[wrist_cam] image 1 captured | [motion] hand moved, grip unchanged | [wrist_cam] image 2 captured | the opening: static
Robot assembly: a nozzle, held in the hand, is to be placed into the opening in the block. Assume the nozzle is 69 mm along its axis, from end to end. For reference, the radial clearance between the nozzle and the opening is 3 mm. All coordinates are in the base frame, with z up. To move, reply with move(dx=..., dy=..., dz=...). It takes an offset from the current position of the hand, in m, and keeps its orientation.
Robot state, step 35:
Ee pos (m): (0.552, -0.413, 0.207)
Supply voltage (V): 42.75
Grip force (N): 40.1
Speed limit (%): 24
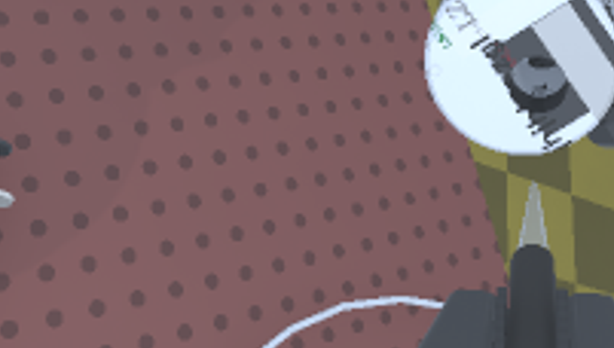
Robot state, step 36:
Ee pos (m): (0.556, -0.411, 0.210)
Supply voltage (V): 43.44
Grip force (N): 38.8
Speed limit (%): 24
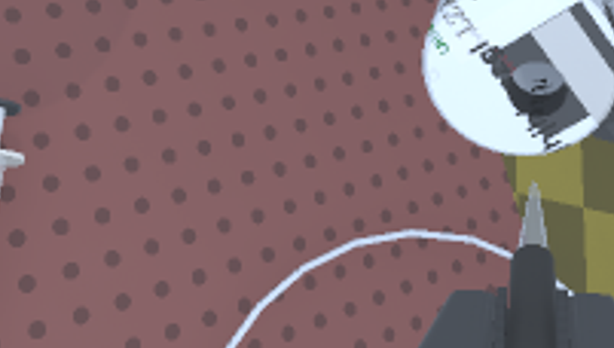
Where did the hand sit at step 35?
(0.552, -0.413, 0.207)
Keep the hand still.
move(dx=0.000, dy=0.000, dz=0.000)
